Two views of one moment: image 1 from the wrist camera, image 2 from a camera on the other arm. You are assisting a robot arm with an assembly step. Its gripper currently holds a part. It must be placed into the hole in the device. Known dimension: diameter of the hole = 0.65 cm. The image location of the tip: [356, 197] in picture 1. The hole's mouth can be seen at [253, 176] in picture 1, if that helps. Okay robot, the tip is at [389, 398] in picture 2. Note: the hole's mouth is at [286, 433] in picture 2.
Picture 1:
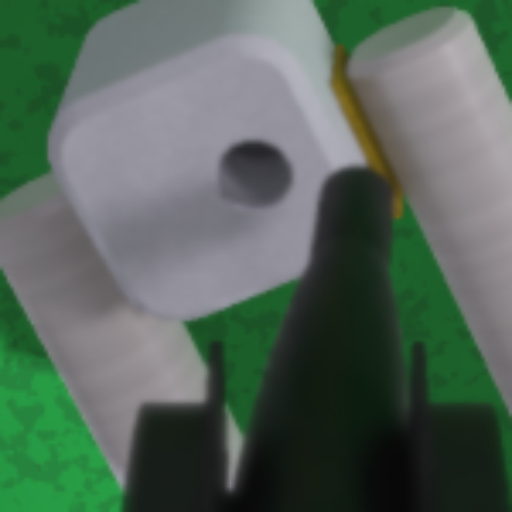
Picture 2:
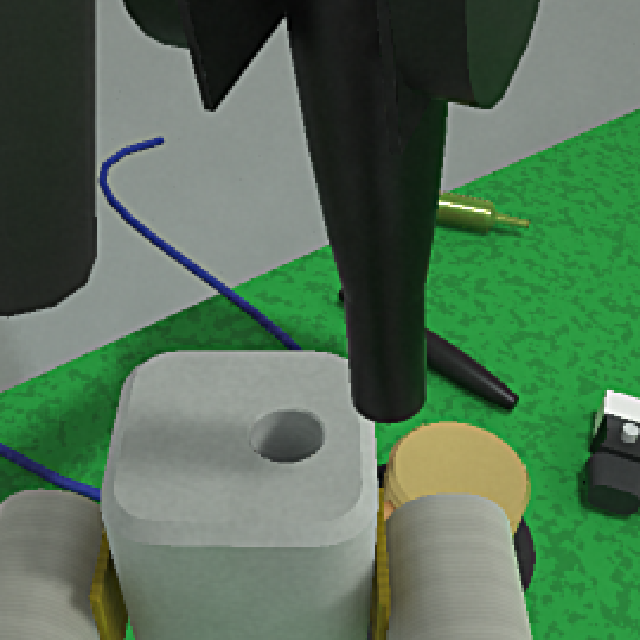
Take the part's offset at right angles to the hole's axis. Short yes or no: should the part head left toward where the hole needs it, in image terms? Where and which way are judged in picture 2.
Yes

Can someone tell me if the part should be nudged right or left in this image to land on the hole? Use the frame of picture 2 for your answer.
It should be nudged left.

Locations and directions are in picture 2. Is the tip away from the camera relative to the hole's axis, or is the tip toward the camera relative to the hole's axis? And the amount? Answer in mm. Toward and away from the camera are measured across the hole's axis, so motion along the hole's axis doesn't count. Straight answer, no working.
2 mm toward

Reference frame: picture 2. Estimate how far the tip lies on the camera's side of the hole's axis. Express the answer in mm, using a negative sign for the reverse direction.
2

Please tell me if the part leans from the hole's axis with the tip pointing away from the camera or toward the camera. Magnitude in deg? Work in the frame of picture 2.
1° toward

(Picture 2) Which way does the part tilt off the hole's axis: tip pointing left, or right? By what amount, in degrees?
5° right

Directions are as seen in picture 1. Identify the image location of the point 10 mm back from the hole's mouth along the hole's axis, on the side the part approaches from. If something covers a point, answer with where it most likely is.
[248, 233]

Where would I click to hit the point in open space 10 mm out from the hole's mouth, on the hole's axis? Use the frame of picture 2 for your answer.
[284, 349]

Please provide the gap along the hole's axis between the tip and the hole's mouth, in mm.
7

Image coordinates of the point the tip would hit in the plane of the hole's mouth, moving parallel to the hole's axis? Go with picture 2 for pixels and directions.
[385, 453]

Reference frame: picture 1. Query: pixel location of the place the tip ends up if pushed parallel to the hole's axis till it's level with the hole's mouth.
[355, 160]
